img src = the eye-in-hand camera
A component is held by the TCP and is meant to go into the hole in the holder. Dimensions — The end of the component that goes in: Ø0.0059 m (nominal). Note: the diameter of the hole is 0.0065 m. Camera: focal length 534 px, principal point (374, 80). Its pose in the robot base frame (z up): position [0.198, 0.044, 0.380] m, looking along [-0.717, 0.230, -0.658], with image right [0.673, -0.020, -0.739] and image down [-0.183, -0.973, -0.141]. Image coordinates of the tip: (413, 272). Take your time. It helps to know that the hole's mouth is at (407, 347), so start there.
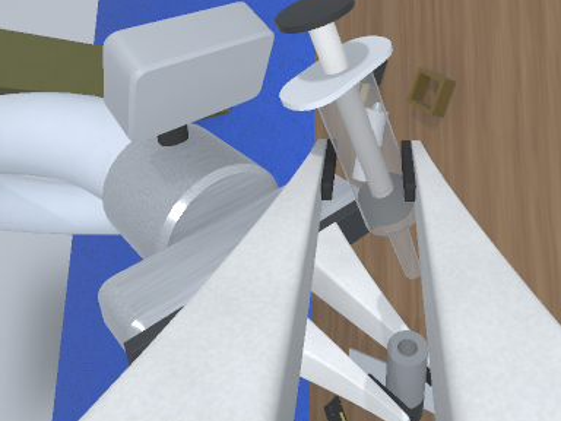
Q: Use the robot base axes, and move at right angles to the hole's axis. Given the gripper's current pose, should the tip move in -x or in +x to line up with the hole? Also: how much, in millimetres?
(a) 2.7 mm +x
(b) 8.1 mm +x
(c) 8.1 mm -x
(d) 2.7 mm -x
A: d
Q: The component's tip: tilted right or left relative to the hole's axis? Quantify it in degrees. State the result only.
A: 17° right
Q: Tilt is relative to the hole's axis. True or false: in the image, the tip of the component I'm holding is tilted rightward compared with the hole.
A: True
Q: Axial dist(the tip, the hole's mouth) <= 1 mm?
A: No
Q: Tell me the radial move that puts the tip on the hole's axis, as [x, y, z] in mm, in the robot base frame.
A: [-2.7, 3.0, -2.8]
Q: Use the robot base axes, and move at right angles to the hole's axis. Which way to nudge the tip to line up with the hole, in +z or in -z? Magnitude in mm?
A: 2.8 mm -z
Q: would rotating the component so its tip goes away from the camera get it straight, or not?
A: no
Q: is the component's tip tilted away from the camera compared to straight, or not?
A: yes
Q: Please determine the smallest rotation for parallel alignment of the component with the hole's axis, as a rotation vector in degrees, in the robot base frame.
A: [-13, 11, -7]
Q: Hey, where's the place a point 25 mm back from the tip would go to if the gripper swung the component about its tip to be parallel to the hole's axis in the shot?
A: (417, 199)
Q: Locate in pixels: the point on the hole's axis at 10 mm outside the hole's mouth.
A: (409, 325)
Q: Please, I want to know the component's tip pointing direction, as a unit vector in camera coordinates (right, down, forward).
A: [0.29, 0.84, 0.46]
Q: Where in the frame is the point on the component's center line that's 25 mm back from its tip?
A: (389, 207)
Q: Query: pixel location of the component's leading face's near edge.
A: (413, 278)
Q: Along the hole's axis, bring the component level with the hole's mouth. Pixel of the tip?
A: (407, 361)
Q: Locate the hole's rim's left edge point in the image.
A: (397, 346)
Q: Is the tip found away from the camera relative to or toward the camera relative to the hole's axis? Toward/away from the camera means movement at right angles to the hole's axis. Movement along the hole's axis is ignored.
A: Toward
